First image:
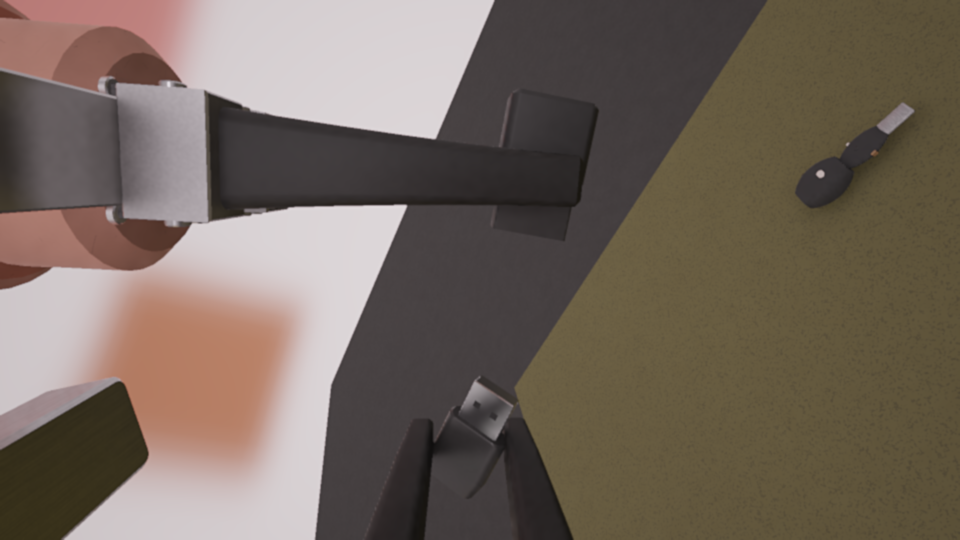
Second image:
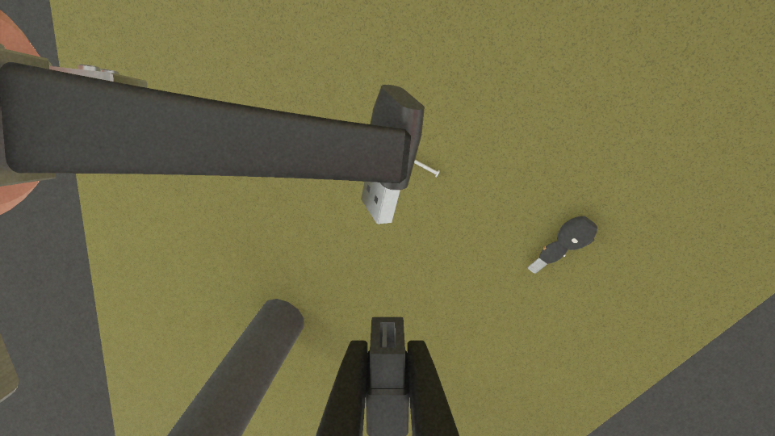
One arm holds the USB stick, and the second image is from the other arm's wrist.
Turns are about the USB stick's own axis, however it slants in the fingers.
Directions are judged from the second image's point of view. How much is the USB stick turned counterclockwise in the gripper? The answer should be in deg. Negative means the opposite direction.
+28.1

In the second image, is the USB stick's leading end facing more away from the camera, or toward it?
Away

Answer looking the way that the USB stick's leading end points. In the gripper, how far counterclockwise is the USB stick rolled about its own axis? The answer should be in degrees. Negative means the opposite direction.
+28.1

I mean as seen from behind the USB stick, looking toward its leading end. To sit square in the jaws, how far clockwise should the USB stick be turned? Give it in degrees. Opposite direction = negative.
+28.1

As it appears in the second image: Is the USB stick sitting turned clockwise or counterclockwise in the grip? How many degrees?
Counterclockwise, 28.1 deg
